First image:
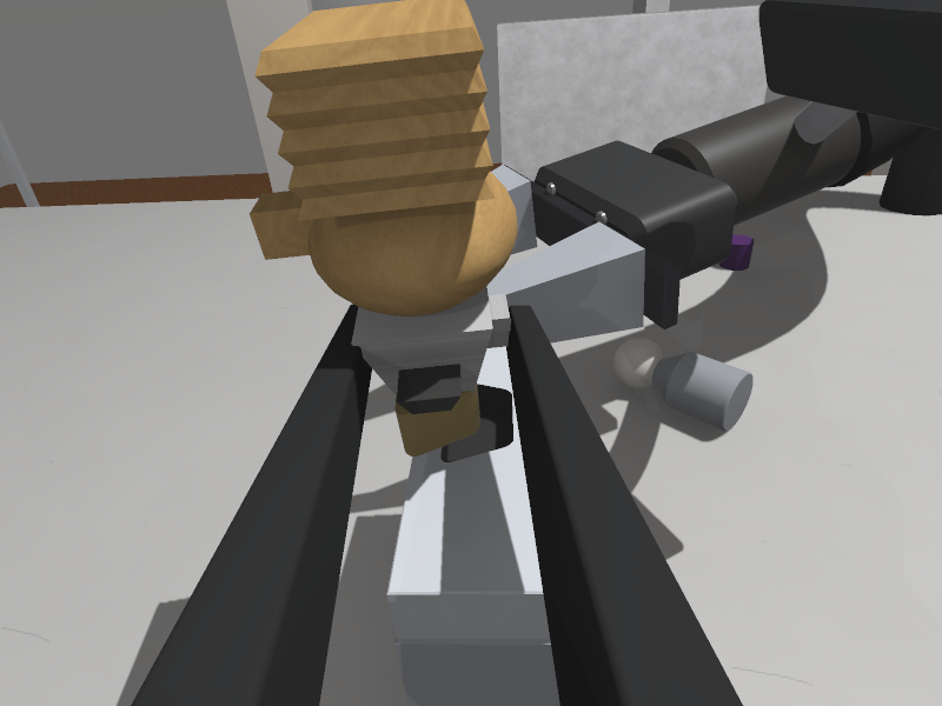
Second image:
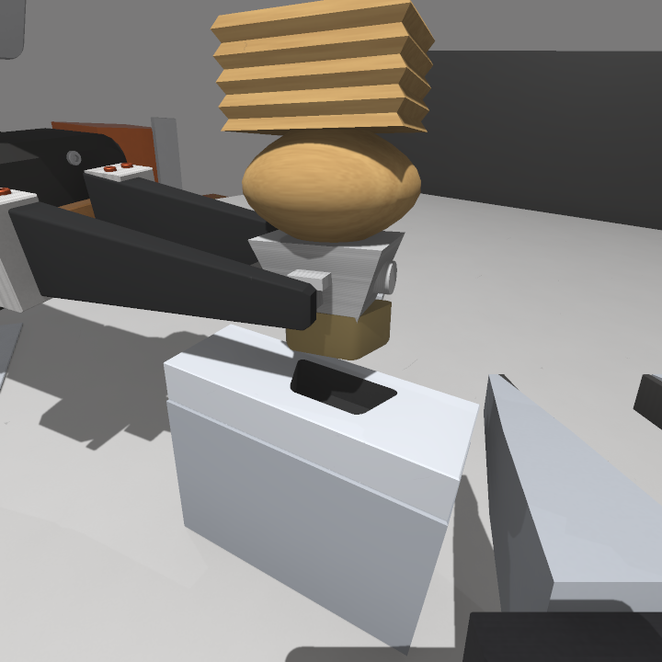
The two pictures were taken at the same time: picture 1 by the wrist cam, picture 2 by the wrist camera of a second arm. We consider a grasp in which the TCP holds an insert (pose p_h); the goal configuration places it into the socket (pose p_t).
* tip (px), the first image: (443, 404)
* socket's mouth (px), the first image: (479, 416)
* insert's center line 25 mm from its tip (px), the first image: (428, 317)
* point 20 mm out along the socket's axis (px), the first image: (474, 349)
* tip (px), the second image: (330, 344)
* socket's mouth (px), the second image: (335, 387)
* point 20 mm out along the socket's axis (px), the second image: (341, 327)
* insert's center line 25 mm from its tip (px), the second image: (330, 264)
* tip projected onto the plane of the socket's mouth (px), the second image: (328, 368)
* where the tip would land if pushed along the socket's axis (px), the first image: (446, 433)
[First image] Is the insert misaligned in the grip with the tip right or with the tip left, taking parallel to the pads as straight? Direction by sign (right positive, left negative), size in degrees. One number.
7.3
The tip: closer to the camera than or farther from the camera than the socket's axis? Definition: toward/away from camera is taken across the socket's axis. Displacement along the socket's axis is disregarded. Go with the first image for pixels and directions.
closer
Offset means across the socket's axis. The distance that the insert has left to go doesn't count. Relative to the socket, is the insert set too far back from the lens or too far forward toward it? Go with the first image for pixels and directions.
Too far forward toward the lens, 5.6 mm.
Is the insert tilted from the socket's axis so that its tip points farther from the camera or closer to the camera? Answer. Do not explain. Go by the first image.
farther
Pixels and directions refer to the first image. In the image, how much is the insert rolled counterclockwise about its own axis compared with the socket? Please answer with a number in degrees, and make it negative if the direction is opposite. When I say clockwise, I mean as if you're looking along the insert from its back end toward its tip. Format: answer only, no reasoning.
4.8
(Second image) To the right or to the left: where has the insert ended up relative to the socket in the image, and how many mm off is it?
To the left, 2.8 mm
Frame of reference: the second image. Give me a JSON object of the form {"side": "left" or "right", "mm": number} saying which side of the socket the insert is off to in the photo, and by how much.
{"side": "left", "mm": 2.8}
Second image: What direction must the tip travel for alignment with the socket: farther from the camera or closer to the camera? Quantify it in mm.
9.8 mm closer
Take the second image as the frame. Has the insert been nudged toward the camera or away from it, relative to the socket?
Away from it
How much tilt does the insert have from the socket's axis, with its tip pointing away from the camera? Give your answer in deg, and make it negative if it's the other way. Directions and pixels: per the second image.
-3.7
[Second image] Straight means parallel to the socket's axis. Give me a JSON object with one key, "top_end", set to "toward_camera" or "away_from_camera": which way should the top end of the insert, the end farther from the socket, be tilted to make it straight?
{"top_end": "toward_camera"}
